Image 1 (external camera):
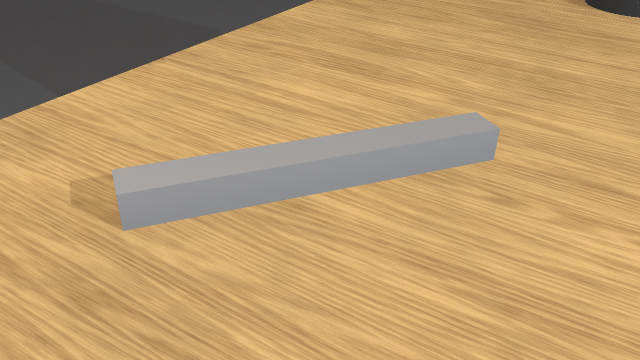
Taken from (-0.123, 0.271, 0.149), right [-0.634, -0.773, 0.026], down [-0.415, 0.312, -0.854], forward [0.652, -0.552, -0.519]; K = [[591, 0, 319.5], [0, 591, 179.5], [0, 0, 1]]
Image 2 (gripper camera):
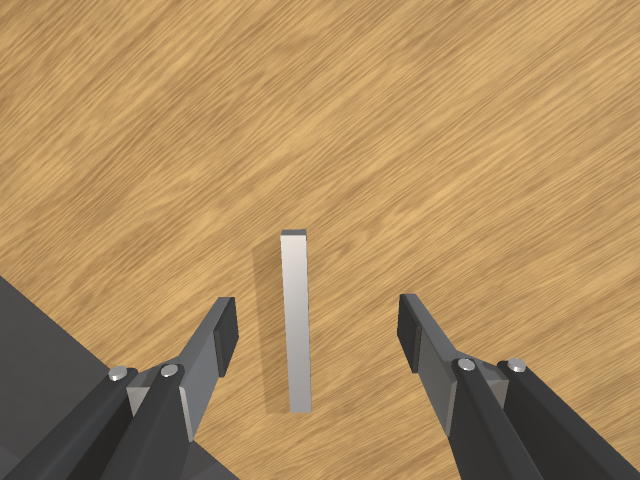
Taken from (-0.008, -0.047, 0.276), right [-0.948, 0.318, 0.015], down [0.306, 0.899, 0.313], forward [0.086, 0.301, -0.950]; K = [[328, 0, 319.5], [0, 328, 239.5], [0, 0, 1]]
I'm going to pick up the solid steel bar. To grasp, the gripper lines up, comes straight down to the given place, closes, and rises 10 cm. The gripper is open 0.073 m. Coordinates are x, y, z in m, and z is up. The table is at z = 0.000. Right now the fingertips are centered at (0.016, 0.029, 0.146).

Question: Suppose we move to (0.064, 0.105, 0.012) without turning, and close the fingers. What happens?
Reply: It's held firmly, and lifts cleanly.

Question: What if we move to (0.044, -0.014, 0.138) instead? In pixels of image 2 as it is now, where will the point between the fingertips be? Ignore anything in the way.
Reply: (226, 245)

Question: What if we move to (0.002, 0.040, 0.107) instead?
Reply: (346, 288)
